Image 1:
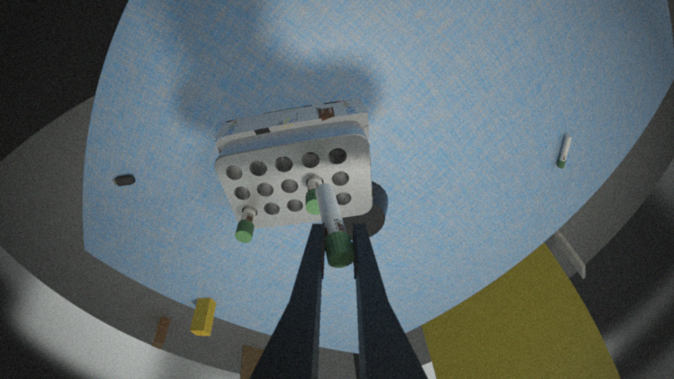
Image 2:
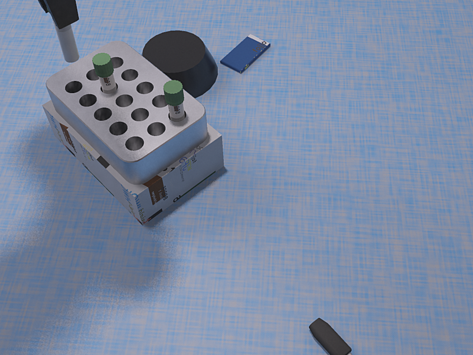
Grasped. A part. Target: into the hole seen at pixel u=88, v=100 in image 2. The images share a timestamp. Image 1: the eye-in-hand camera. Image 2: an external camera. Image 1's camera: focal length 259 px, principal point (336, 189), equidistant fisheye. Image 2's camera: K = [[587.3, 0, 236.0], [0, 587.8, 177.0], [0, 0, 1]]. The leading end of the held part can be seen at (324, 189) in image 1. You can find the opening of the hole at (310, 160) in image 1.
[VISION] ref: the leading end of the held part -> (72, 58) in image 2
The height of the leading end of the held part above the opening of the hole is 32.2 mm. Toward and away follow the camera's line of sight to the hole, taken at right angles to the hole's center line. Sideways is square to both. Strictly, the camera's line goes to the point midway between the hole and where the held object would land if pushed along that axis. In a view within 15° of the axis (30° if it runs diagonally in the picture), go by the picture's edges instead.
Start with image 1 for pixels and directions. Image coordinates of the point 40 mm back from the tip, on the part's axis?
(338, 247)

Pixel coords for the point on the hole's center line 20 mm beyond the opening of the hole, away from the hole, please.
(310, 177)

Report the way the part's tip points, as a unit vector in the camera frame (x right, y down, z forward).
[-0.20, -0.63, 0.75]

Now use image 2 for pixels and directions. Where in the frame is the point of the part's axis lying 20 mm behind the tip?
(64, 31)

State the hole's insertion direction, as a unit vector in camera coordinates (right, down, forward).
[0.02, 0.59, 0.80]

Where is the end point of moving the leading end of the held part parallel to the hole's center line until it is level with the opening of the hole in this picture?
(83, 93)

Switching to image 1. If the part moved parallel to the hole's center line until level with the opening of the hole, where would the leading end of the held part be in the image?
(321, 160)

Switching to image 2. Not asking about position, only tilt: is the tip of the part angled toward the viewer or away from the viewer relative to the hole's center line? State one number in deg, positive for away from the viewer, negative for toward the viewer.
-7

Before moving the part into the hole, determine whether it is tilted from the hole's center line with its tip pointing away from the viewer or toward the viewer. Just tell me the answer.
Toward

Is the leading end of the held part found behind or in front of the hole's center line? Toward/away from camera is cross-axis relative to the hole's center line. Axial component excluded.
Behind

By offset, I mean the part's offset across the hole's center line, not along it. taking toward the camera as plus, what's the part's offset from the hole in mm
-7.4 mm

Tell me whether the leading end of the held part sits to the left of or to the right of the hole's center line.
Left

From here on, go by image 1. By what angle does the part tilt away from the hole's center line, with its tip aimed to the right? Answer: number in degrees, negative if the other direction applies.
-6

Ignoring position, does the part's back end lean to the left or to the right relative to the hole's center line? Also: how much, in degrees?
Right, 6°
